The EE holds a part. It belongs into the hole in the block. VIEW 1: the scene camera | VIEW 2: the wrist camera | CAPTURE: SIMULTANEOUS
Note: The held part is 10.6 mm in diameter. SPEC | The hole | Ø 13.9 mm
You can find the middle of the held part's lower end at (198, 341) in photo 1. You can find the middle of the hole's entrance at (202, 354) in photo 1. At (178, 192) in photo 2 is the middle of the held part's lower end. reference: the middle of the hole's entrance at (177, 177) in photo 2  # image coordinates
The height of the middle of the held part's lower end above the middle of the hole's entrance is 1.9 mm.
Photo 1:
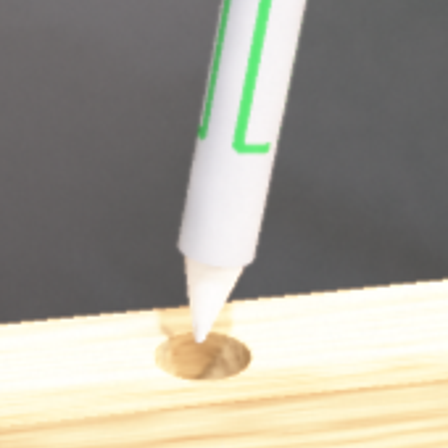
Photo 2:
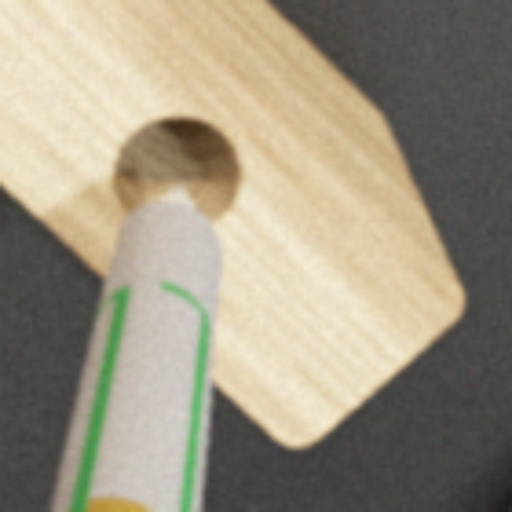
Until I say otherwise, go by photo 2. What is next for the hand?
Tilt the part's rear end 8 degrees to the right and 6 degrees further from the camera, pivoting on its leading end. Then push it straight in.

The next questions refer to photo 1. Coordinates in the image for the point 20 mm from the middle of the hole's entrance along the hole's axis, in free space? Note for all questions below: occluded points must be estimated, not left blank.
(204, 228)

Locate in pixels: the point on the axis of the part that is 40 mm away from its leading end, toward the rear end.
(250, 69)

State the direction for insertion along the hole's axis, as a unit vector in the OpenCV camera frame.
[0.03, 0.84, 0.55]

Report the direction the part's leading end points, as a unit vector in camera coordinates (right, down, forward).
[-0.13, 0.87, 0.48]

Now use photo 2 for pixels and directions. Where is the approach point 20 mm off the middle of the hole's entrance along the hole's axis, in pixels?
(195, 282)

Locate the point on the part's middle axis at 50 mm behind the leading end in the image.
(132, 470)

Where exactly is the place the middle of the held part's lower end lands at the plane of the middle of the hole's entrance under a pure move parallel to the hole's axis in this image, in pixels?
(177, 183)

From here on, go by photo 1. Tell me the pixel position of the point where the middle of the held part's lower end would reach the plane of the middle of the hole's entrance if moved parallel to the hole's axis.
(198, 352)
